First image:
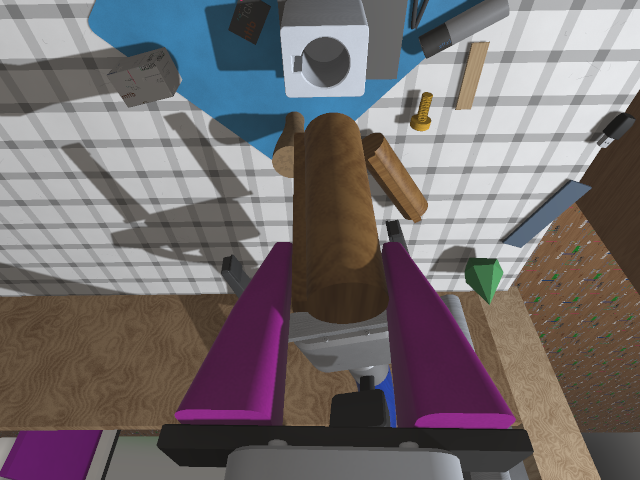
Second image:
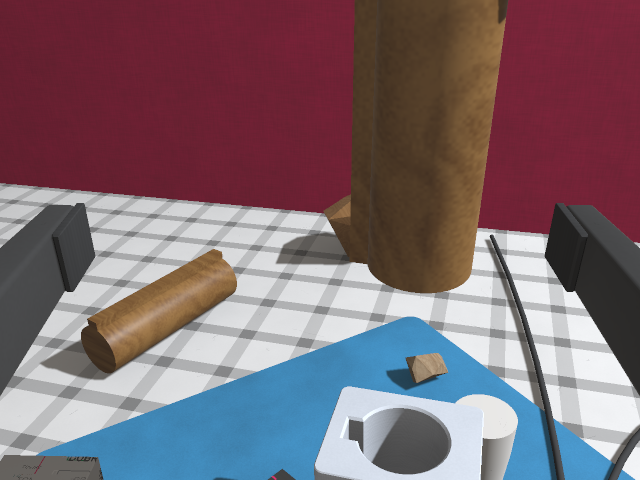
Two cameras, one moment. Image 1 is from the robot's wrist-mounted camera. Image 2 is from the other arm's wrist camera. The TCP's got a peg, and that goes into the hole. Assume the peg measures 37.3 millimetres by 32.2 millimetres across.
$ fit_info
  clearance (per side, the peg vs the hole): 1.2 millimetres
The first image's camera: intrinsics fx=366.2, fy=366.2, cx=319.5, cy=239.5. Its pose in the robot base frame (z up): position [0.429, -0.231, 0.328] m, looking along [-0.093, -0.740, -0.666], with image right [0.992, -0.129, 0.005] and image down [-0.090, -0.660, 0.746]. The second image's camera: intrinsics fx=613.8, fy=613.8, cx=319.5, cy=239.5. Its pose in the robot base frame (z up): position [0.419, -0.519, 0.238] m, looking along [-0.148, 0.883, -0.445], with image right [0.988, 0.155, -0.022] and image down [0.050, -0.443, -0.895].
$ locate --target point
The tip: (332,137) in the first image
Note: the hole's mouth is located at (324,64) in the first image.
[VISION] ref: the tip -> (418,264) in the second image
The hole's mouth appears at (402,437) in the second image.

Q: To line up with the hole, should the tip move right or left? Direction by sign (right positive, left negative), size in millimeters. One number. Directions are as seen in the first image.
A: -2.8

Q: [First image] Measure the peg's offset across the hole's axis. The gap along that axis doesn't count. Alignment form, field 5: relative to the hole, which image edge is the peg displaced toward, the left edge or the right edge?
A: Right edge

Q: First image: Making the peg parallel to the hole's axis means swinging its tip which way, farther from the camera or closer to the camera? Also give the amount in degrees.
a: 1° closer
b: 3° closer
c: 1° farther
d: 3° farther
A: d

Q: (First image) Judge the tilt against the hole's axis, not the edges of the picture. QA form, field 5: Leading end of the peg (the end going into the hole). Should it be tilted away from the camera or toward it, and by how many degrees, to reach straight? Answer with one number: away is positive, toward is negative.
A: 3°

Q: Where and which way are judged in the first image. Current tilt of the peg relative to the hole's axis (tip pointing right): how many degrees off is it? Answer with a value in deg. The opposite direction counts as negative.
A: -2

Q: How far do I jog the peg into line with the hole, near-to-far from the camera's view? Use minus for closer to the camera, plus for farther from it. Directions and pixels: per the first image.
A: -7.9 mm

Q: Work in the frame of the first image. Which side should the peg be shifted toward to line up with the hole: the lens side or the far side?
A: the lens side
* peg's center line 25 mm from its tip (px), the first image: (334,166)
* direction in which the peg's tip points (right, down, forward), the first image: [-0.03, -0.78, 0.63]
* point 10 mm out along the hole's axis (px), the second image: (403,417)
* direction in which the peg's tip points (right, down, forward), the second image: [0.01, 0.87, 0.49]
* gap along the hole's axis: 79.9 mm
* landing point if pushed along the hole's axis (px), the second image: (408,453)
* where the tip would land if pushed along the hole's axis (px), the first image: (329,75)

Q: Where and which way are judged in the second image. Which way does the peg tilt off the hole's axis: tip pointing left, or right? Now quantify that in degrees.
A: 1° left
